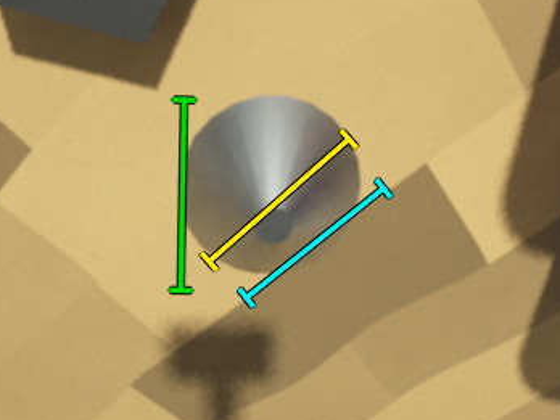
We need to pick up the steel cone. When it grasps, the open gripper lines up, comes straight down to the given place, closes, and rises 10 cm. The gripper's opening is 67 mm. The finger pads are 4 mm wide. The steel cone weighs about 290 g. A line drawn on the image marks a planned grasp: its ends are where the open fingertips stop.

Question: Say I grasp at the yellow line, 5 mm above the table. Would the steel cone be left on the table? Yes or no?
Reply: Yes
